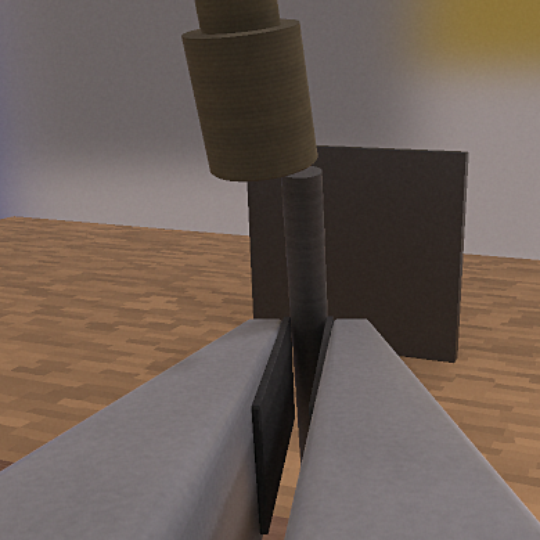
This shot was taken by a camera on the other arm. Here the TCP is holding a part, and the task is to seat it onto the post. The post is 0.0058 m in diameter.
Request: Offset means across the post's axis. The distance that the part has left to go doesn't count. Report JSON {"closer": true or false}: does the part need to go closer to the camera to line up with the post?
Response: {"closer": false}
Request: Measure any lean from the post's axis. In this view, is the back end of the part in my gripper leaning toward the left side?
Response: Yes
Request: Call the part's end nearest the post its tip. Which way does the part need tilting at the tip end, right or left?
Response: Left
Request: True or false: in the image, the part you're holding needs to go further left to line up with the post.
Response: False
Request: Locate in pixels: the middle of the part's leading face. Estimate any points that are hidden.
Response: (264, 164)
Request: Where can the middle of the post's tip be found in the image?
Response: (301, 171)
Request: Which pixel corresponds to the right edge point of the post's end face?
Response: (322, 170)
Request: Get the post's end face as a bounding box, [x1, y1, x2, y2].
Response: [280, 165, 322, 177]
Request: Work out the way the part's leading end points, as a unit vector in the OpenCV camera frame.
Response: [0.09, 0.86, 0.50]
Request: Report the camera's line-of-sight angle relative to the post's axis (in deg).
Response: 73
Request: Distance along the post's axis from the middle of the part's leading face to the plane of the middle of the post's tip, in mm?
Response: 3.5 mm
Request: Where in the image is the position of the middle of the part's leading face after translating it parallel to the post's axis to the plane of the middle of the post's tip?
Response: (266, 191)
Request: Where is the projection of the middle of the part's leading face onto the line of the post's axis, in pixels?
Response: (299, 146)
